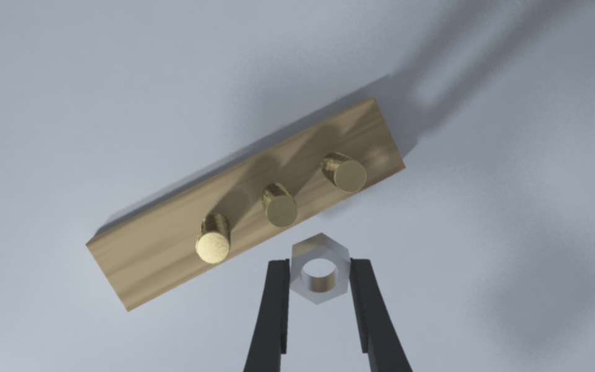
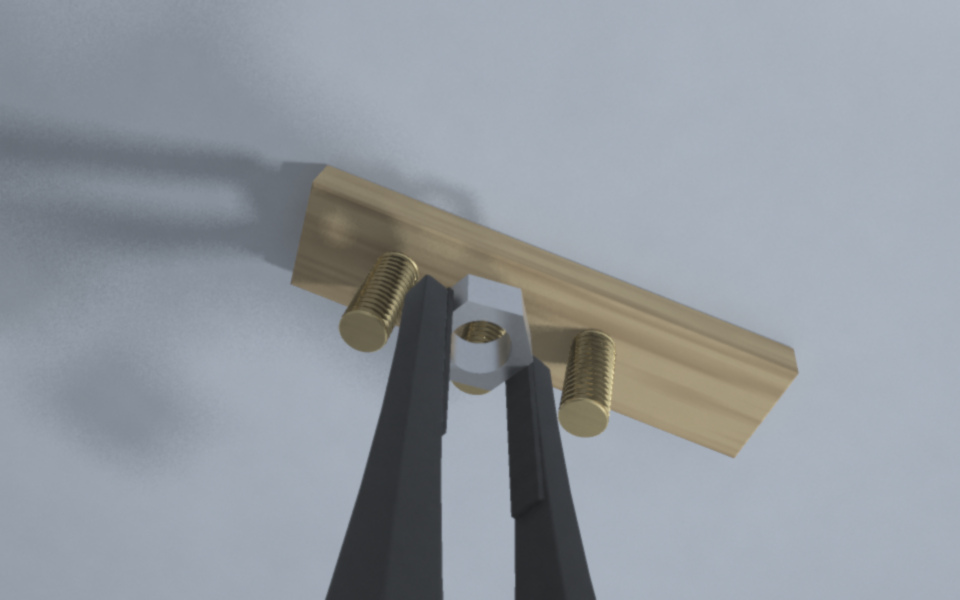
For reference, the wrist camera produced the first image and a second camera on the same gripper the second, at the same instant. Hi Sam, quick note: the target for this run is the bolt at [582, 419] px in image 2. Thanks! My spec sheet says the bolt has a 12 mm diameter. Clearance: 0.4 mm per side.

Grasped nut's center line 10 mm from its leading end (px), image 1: [319, 275]
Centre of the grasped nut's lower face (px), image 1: [318, 261]
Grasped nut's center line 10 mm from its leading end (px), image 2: [479, 346]
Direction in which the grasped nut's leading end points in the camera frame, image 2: [0.00, -0.53, 0.85]
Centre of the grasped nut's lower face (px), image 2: [479, 318]
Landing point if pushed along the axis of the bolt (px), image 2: [485, 303]
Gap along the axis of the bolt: 6 mm
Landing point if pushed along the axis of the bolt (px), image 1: [316, 255]

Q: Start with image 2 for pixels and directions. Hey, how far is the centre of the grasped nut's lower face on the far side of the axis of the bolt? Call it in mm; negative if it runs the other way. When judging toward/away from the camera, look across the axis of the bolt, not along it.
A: -25

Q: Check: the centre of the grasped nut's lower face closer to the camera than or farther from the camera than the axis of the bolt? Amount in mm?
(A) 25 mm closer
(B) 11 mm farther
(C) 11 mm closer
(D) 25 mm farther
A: A
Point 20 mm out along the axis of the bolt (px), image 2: [573, 483]

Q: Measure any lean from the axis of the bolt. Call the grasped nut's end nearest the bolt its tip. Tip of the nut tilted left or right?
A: Left

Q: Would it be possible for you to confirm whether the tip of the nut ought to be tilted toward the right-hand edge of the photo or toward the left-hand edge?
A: It ought to be tilted toward the right-hand edge.
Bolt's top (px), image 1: [213, 247]

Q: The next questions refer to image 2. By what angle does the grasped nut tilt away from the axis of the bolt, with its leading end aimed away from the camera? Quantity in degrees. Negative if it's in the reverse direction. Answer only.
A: 3

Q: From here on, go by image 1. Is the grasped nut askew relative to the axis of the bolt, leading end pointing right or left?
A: Right
